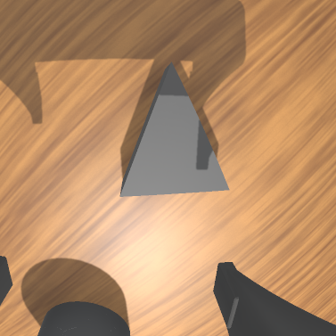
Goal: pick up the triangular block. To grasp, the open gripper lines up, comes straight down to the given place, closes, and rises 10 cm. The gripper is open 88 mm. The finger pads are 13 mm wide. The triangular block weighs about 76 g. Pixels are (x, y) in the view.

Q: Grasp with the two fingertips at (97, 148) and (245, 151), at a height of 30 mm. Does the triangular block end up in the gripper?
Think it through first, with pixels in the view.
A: Way in: clear.
The fingers overlap it by 4 mm from their tips.
Width at the pads: 49 mm
Once gripped, the pads press on it about 25° from head-on.
Weight: about 76 g
Center of mass: (171, 146), 1 mm horizontally from the middle of where it's gripped
The pads can hold that.
Answer: Yes
